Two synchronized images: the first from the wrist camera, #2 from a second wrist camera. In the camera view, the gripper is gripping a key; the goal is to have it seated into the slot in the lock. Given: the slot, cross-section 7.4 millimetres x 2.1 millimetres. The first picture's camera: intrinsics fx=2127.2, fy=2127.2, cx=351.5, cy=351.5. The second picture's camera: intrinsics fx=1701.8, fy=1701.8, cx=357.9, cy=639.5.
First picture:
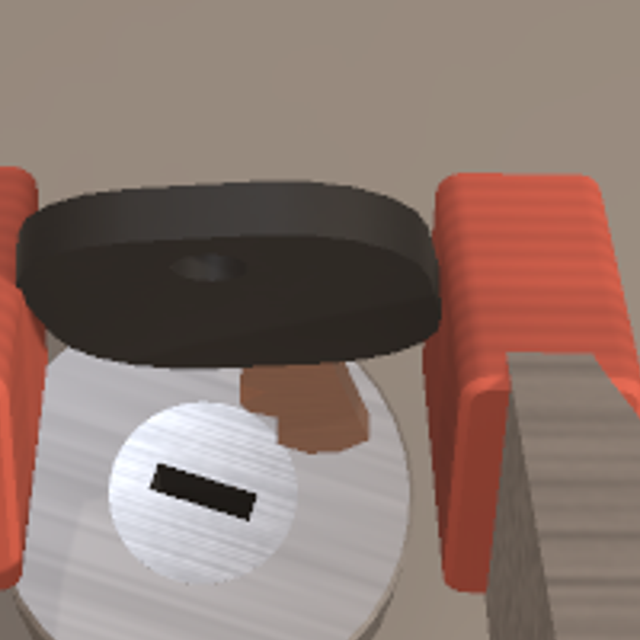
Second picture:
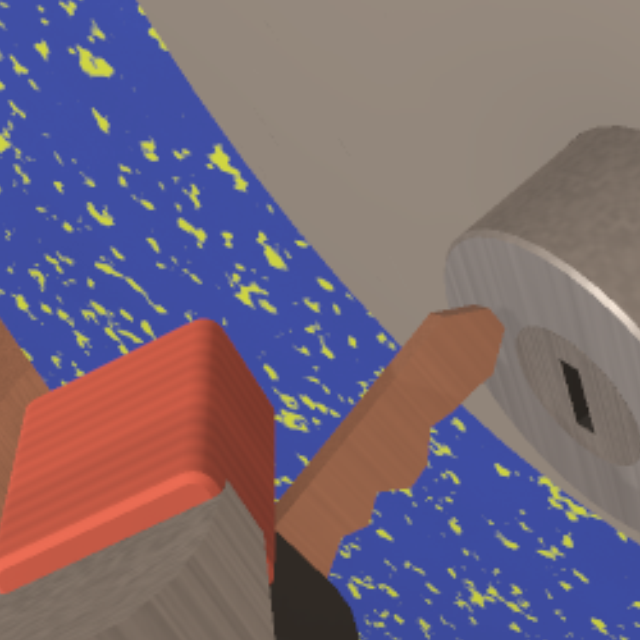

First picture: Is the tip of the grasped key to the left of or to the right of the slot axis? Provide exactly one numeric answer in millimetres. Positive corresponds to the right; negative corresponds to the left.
8.1
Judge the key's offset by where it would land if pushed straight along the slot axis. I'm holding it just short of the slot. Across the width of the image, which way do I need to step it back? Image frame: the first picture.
To the left.
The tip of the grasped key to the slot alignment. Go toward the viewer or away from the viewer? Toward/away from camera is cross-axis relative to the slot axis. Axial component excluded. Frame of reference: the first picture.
toward
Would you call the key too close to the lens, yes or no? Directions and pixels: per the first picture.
No
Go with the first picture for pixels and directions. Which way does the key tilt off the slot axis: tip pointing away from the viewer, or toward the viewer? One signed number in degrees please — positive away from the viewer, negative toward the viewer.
2.2
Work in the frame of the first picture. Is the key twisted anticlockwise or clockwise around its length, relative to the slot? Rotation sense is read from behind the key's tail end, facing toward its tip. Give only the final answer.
anticlockwise
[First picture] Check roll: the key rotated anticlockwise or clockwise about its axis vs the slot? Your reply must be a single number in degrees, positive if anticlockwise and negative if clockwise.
17.8
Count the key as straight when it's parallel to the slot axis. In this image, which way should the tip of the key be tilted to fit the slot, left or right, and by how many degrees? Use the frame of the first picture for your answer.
Left, 10.9 degrees
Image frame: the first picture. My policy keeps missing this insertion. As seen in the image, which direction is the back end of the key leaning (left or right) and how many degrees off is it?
Left, 10.9 degrees
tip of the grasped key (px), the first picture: [323, 440]
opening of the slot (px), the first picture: [203, 492]
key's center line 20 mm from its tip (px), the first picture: [276, 356]
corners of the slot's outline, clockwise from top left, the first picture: [158, 462], [258, 494], [248, 521], [148, 489]
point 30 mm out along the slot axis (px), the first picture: [199, 353]
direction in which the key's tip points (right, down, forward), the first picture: [0.13, 0.29, 0.95]
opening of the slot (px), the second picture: [578, 397]
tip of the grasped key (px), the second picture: [489, 316]
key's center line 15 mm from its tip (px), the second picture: [363, 473]
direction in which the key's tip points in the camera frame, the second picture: [0.62, -0.78, 0.11]
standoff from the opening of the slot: 1.8 mm
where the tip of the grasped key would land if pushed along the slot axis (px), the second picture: [507, 301]
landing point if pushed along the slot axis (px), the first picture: [322, 447]
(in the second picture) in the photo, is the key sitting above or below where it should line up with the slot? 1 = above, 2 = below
1
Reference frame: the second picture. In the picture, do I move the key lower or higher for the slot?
Move it lower in the picture.
